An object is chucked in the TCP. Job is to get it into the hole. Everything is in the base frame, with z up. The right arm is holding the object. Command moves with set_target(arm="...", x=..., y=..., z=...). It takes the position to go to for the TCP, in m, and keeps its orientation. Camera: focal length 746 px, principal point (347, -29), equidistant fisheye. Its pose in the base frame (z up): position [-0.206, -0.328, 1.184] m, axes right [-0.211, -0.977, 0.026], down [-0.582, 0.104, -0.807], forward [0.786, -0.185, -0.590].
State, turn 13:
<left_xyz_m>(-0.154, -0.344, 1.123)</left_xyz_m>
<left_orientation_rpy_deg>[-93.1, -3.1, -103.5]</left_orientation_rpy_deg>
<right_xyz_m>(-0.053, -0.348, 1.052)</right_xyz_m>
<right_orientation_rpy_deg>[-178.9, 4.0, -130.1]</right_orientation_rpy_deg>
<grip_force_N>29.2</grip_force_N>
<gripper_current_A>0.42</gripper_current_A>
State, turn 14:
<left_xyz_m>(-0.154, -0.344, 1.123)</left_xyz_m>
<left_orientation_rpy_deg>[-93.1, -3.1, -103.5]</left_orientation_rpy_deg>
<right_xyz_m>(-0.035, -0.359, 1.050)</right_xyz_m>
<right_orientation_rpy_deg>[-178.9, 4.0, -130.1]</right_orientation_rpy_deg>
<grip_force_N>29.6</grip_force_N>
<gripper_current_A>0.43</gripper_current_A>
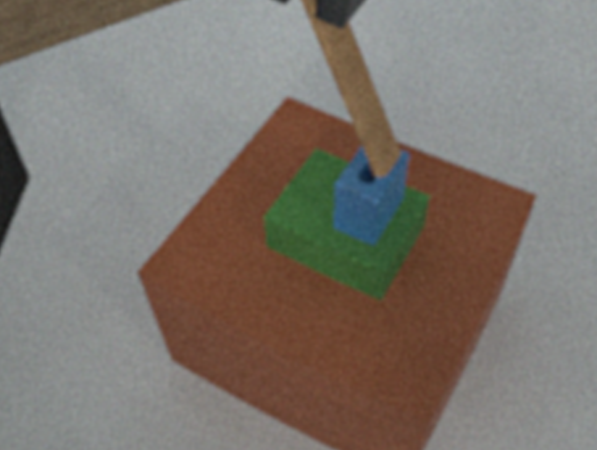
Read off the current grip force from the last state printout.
29.6 N

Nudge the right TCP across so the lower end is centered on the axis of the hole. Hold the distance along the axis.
set_target(arm="right", x=-0.030, y=-0.355, z=1.050)
